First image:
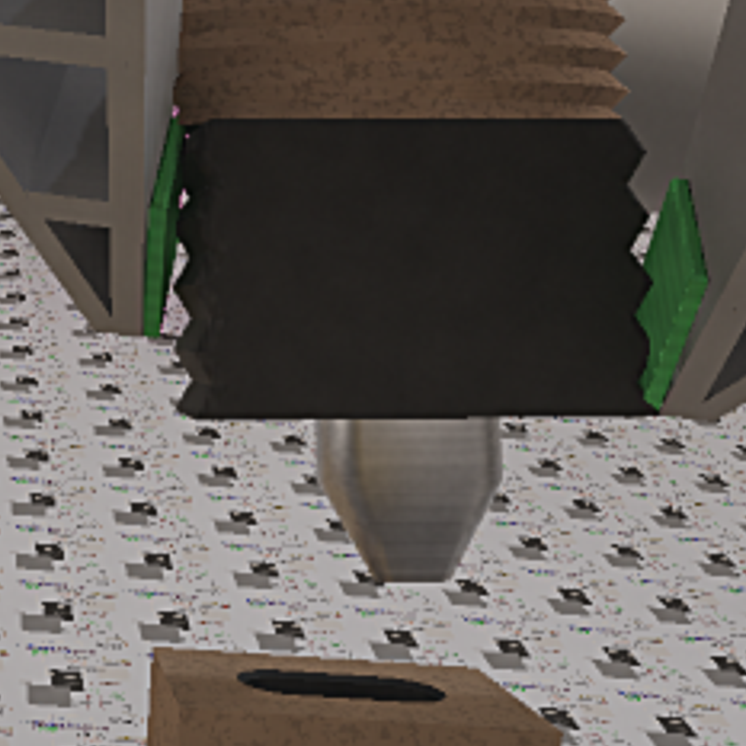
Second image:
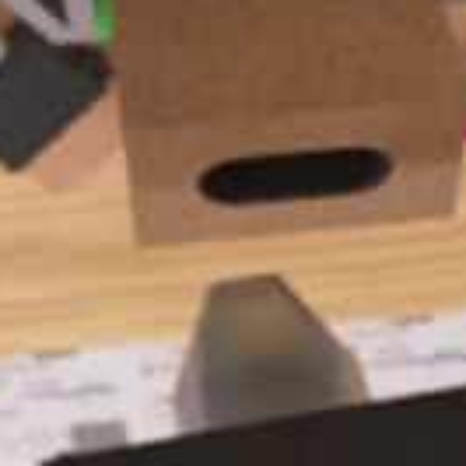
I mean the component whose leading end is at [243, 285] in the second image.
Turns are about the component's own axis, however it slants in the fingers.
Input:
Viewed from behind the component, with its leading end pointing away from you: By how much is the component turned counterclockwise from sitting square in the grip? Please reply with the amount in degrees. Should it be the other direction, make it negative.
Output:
+11
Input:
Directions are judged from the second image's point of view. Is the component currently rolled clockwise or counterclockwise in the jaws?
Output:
counterclockwise
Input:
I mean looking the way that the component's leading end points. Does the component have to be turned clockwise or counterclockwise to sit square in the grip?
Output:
clockwise
